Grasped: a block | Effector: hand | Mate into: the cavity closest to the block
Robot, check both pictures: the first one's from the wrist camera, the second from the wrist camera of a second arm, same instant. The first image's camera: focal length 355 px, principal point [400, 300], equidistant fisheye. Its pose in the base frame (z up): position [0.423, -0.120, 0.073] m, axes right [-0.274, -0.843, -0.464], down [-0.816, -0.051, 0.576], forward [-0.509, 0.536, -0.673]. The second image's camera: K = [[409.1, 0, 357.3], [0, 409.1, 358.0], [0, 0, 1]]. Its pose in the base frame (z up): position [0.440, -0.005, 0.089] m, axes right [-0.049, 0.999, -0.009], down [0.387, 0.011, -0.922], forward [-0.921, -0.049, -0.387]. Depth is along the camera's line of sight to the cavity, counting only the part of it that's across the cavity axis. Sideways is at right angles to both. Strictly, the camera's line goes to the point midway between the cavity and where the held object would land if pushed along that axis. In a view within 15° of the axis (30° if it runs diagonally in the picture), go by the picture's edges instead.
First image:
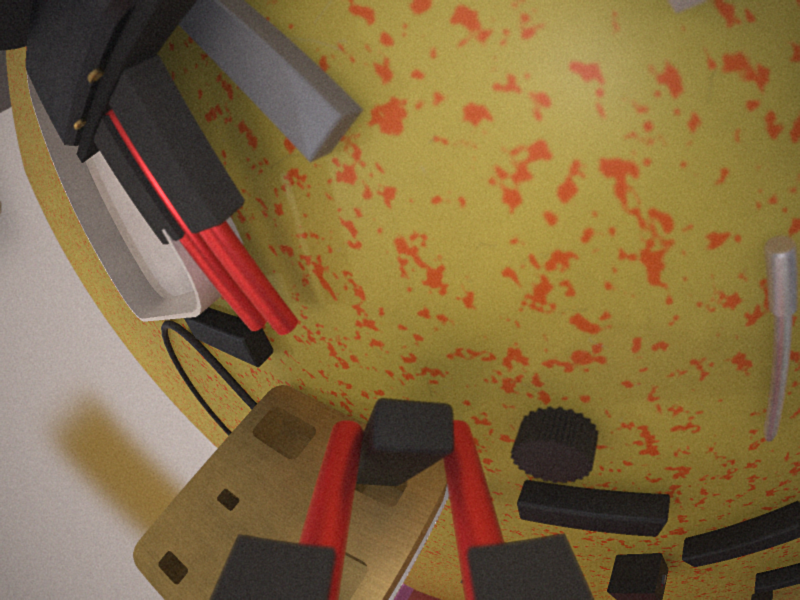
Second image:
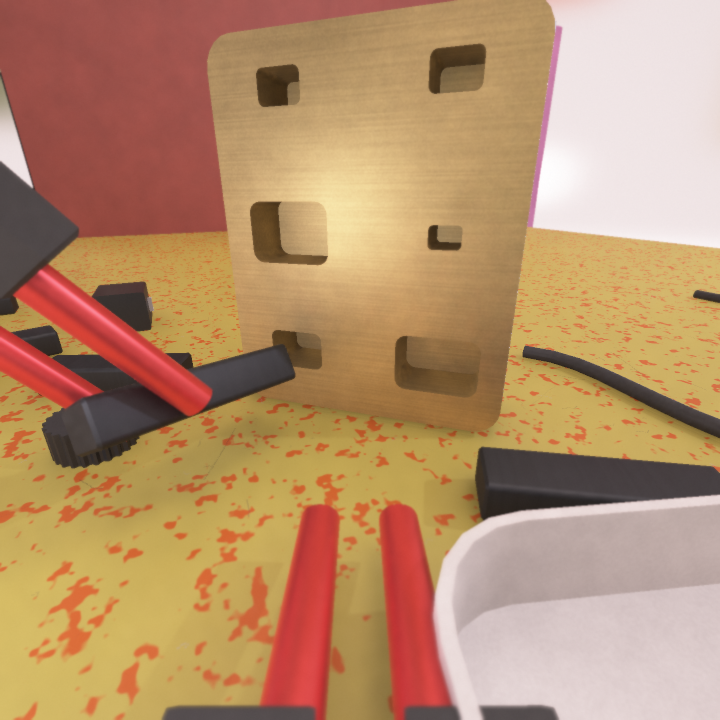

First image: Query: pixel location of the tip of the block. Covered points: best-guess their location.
[376, 469]
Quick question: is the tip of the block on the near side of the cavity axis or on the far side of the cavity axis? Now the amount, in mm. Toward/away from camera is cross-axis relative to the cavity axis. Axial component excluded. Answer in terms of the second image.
0 mm
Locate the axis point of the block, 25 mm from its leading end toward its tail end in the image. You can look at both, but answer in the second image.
[218, 384]
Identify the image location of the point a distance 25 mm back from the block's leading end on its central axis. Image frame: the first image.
[387, 458]
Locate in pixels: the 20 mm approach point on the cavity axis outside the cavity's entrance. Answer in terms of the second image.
[272, 368]
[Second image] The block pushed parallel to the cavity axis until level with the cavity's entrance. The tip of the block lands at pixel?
[296, 349]
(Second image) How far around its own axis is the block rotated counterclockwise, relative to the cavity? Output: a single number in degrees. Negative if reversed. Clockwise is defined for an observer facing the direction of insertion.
28
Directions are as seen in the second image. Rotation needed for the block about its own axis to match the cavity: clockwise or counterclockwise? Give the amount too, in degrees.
28° clockwise
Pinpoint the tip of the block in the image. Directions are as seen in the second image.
[275, 366]
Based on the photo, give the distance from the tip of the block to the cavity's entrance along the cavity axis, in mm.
18
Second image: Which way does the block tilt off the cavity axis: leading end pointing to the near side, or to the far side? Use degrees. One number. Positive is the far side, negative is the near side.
-11
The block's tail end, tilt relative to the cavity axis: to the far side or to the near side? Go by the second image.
Far side
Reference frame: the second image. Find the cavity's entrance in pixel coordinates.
[296, 349]
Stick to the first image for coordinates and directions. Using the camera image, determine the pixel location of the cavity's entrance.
[380, 484]
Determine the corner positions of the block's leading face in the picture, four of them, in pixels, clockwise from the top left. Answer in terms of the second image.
[256, 357], [285, 344], [296, 375], [266, 386]
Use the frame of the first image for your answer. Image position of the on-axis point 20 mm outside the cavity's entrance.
[376, 467]
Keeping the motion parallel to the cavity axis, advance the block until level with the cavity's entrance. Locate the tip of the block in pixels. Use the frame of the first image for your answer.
[380, 484]
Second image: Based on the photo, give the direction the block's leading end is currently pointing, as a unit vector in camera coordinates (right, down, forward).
[0.60, -0.23, 0.77]
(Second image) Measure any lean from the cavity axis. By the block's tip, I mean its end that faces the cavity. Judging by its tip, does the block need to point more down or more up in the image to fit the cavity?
up
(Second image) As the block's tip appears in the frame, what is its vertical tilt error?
Tip tilted down
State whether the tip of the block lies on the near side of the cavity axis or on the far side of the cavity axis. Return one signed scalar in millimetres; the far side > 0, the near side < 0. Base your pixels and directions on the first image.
0
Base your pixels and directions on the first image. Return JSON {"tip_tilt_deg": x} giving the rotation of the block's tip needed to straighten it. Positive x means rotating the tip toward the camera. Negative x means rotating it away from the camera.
{"tip_tilt_deg": 16}
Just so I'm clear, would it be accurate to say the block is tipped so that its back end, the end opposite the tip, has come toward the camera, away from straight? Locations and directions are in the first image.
Yes
